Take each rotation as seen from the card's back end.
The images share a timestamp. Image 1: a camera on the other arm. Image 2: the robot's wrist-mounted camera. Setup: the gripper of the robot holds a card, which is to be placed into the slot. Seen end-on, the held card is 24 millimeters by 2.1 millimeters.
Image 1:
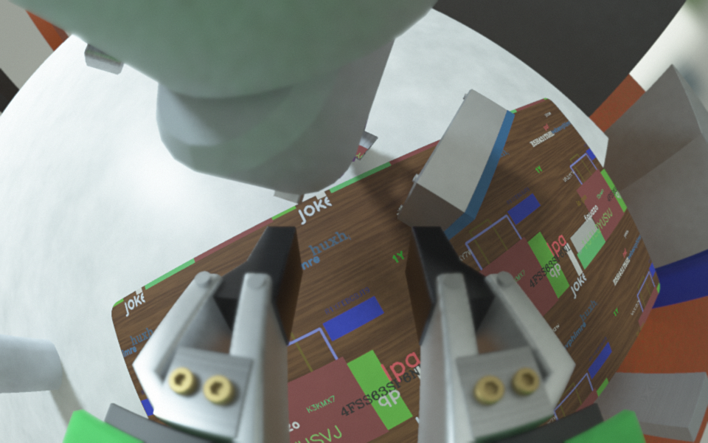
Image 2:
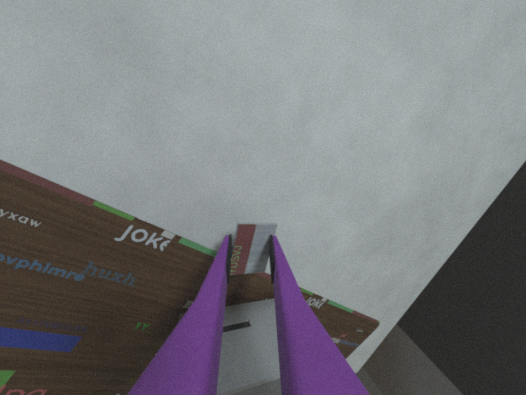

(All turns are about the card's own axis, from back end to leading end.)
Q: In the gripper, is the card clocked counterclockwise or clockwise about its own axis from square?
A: Counterclockwise

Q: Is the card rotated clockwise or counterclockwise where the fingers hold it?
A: Counterclockwise

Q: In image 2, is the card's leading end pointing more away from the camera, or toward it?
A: Away

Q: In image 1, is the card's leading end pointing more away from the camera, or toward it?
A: Toward
